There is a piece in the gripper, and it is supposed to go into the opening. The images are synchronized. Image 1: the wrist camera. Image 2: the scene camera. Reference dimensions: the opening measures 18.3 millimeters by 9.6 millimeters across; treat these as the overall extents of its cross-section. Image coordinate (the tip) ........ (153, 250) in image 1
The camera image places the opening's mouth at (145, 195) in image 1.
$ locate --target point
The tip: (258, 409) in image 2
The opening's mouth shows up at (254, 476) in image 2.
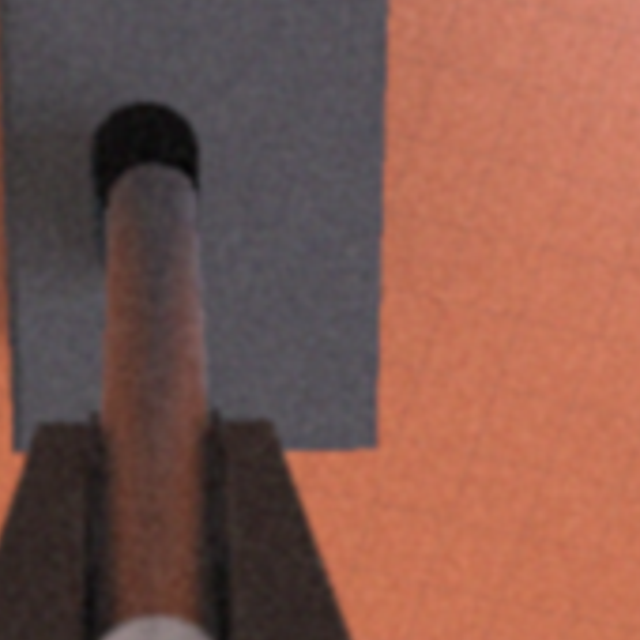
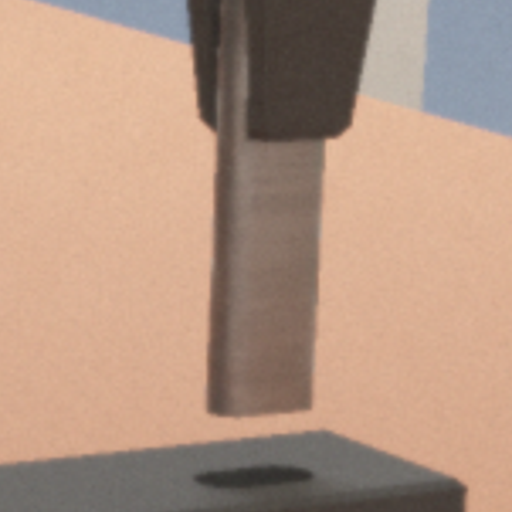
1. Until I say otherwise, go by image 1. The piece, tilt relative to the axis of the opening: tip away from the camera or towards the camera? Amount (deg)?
0°
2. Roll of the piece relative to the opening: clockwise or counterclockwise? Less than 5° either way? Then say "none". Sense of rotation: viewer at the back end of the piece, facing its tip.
none
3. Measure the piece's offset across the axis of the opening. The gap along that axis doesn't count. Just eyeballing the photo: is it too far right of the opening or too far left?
It's too far right.
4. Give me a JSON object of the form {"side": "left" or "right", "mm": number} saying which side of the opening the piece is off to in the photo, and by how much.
{"side": "right", "mm": 0.6}
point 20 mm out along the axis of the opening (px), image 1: (146, 300)
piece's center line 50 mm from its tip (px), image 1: (156, 588)
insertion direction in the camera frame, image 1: [0.00, -0.35, 0.94]
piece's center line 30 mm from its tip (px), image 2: (268, 195)
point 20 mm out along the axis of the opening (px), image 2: (260, 336)
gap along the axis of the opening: 9.5 mm
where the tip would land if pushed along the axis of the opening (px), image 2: (256, 475)
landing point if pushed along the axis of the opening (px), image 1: (152, 203)
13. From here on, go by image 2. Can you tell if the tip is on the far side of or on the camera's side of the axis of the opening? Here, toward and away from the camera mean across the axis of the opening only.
far side
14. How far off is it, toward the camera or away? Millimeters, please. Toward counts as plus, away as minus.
-0.9 mm
